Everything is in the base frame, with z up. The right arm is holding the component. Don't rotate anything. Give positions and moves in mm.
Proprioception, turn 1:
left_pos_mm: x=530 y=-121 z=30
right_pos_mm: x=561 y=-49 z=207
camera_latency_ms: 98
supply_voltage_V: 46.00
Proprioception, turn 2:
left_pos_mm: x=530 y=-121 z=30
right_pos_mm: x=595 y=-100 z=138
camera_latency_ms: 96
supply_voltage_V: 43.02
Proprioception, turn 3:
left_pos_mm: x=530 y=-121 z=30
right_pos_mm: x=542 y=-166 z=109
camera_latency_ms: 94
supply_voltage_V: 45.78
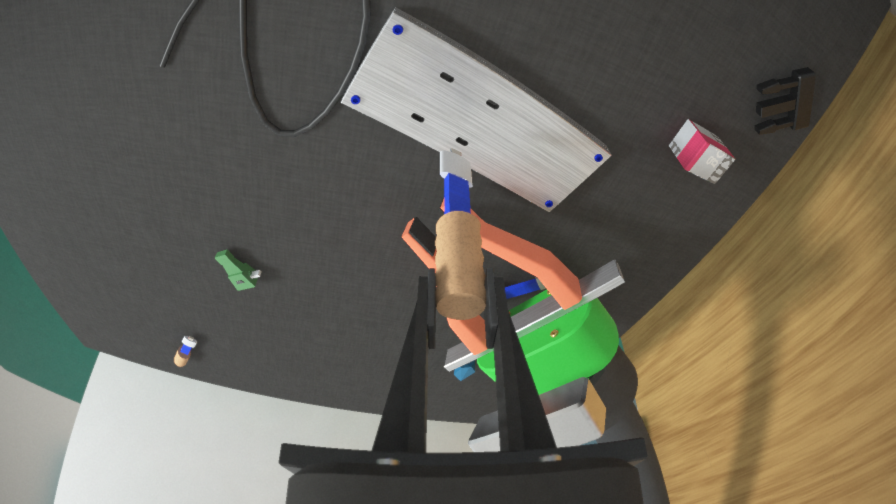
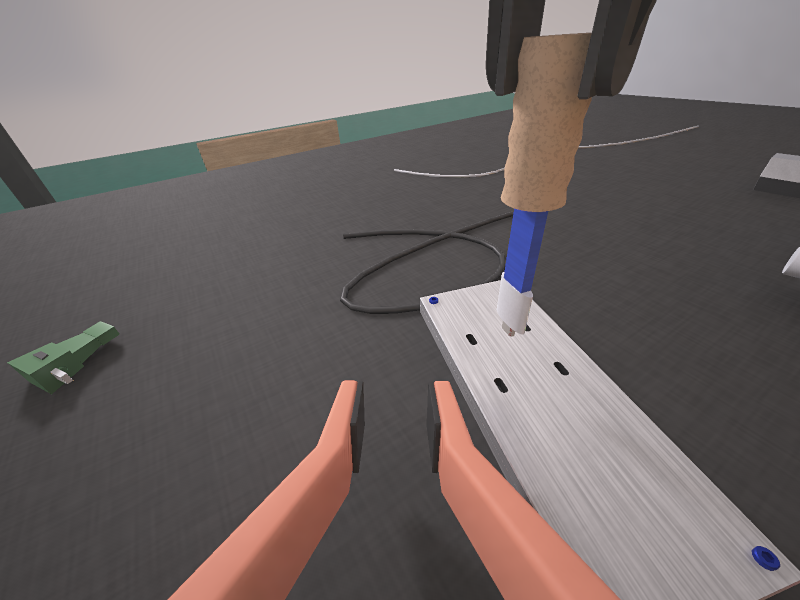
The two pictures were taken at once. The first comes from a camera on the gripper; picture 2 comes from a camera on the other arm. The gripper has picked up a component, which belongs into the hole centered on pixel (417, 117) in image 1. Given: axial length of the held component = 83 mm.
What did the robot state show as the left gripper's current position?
x=530 y=-121 z=30
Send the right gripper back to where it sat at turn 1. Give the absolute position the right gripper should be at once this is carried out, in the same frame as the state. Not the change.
x=561 y=-49 z=207
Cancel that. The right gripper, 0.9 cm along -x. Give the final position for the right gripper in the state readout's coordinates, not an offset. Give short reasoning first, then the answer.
Now at x=542 y=-166 z=109
Move by x=-9 y=0 z=0
x: 542 - 9 = 533
y: -166 + 0 = -166
z: 109 + 0 = 109
=> x=533 y=-166 z=109
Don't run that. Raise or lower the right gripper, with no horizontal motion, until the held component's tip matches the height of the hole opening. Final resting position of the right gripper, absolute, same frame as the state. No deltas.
x=542 y=-166 z=89
